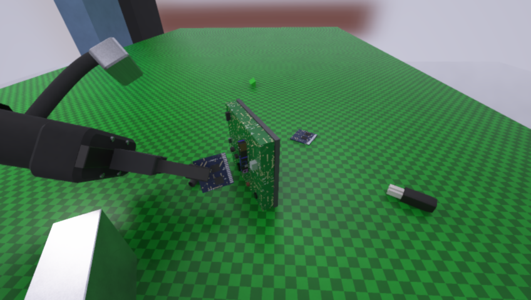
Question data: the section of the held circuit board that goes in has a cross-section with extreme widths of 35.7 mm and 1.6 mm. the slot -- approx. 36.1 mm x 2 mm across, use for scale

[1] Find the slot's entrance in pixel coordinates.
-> x=240, y=158

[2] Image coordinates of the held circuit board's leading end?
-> x=229, y=167

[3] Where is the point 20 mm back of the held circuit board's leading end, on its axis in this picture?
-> x=211, y=173

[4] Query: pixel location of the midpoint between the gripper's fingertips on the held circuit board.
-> x=209, y=174

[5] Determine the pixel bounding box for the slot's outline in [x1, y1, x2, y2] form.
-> [238, 143, 241, 170]

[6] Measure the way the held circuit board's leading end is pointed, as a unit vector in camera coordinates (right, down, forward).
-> [0.93, -0.28, 0.23]

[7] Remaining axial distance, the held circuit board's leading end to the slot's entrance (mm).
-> 13.1 mm

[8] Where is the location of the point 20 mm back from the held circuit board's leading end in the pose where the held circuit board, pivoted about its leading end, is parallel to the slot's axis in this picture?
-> x=211, y=173

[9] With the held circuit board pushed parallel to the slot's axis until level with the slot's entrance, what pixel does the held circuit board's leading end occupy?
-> x=240, y=164

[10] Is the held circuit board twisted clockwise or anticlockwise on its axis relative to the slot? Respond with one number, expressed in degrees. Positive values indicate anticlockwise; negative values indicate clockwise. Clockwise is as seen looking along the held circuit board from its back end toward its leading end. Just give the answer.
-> 30.4

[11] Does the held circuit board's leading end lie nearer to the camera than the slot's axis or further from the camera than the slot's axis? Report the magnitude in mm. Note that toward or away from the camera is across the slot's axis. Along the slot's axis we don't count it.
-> Hard to tell from this view: somewhere between 2.0 mm nearer and 17.0 mm further. A closer look or another angle would help.

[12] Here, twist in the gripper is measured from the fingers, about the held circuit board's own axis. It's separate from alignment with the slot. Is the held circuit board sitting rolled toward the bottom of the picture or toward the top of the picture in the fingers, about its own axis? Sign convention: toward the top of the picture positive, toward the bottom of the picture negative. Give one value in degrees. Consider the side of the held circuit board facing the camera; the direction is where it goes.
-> -7.9

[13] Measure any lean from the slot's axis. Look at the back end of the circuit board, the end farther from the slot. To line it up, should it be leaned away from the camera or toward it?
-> Toward it

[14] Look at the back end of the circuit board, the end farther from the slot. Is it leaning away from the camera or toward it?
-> Away

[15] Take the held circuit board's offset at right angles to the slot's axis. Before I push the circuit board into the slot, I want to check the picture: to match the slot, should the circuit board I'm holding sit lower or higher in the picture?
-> higher

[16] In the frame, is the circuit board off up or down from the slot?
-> down
